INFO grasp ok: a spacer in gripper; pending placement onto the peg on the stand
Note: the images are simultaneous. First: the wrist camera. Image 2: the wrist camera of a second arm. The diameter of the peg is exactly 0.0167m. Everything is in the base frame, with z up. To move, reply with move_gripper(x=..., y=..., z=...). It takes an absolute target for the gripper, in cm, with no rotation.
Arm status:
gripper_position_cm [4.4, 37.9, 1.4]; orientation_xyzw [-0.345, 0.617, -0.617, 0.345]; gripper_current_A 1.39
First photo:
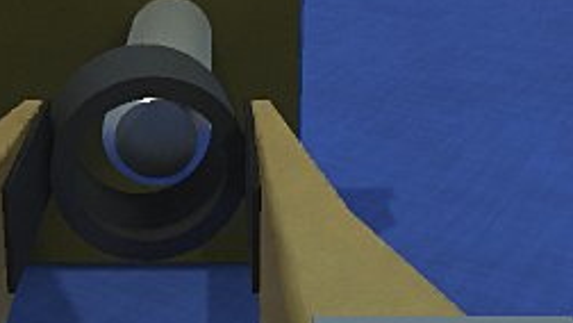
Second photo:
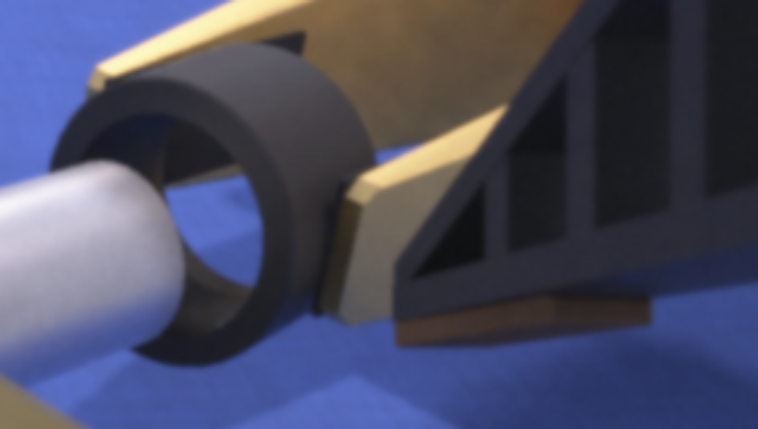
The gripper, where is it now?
[4.4, 37.9, 1.4]
